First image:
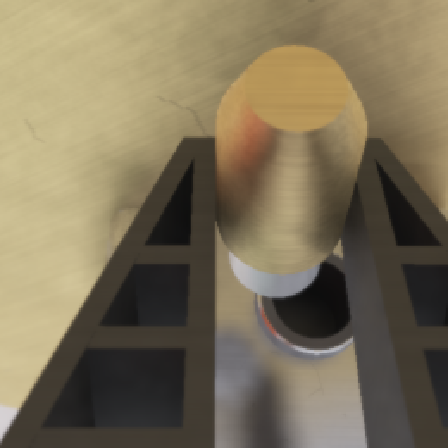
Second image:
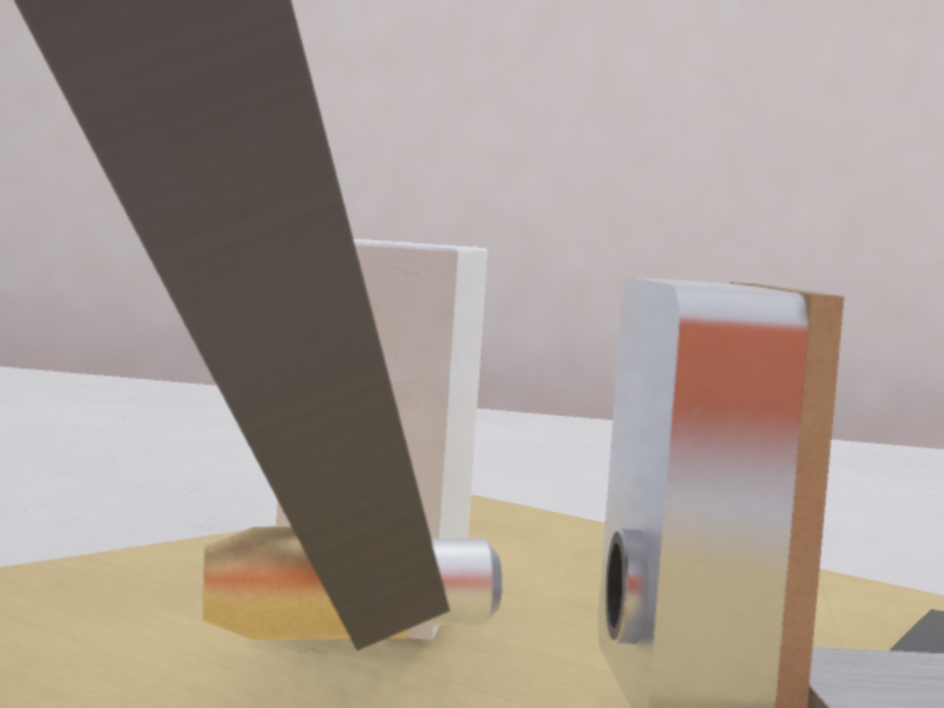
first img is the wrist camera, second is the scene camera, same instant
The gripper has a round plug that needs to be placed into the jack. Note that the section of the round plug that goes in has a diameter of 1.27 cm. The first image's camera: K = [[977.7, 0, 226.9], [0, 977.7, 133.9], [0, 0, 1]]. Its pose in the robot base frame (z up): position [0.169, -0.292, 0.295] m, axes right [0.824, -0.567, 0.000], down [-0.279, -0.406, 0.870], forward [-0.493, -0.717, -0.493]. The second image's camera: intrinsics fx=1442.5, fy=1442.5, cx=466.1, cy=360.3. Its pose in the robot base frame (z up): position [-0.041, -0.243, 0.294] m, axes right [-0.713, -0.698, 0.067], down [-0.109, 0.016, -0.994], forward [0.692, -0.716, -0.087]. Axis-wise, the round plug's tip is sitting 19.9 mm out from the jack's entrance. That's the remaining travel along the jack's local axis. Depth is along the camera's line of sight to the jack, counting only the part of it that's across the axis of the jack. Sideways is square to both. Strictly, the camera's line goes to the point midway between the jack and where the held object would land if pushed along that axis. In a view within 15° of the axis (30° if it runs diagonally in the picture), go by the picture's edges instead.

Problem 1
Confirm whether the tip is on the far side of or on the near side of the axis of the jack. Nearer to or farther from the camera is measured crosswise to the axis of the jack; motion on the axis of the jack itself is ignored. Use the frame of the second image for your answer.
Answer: near side
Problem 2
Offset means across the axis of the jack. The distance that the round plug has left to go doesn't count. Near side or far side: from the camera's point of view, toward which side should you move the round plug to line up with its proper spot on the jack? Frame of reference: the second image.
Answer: Far side
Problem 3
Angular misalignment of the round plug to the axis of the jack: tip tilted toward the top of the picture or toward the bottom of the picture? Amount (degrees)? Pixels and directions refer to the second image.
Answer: 3 degrees up
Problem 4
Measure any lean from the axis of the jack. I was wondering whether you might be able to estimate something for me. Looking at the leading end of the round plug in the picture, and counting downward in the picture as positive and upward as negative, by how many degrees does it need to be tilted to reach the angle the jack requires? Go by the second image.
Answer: +3°
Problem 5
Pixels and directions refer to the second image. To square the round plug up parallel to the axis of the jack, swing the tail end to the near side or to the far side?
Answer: far side
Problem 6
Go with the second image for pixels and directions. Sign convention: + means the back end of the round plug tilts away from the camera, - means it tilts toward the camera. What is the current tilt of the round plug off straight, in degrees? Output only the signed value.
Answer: -6
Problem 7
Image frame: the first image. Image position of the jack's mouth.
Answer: (313, 297)
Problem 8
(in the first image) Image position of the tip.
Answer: (274, 259)
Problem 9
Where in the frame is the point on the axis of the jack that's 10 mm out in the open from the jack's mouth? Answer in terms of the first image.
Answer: (327, 274)
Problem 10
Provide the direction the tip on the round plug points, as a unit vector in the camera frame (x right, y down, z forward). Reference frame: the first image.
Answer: [-0.01, 0.52, 0.86]
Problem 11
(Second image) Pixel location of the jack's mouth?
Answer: (615, 585)
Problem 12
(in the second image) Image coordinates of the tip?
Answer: (496, 581)
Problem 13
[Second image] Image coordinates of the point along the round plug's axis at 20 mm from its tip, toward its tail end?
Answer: (363, 582)
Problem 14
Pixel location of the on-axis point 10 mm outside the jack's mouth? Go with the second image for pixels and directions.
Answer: (552, 582)
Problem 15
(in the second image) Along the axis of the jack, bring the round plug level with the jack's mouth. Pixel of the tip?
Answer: (627, 587)
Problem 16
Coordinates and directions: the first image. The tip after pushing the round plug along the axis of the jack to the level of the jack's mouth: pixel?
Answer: (253, 307)
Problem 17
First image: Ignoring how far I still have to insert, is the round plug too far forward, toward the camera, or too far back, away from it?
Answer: It's too far forward.
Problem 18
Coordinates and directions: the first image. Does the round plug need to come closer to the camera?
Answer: No.
